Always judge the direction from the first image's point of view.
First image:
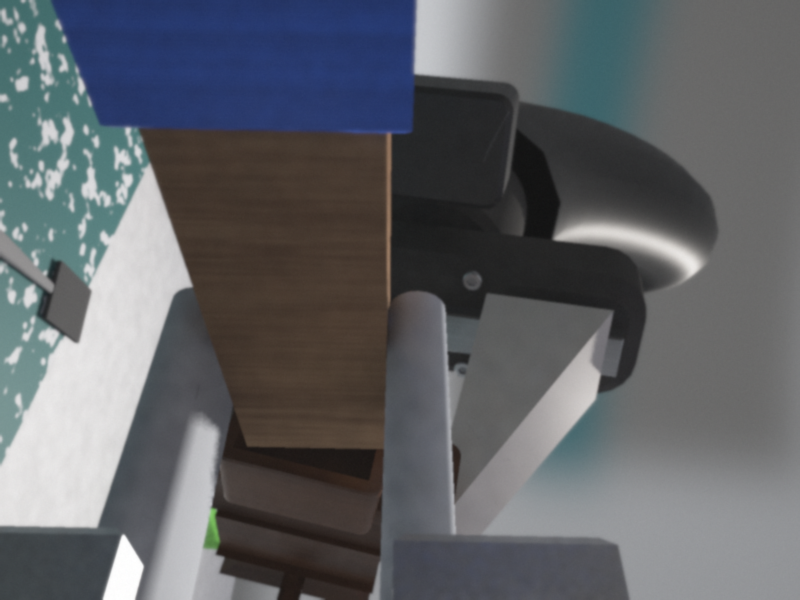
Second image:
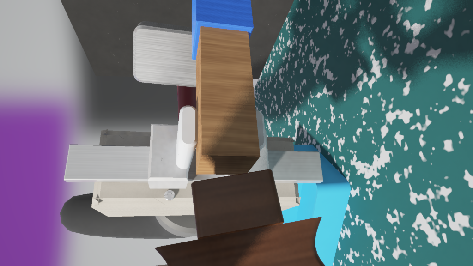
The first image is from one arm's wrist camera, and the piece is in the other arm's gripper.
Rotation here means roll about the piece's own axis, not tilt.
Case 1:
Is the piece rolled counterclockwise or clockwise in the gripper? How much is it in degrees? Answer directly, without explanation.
counterclockwise, 2 deg
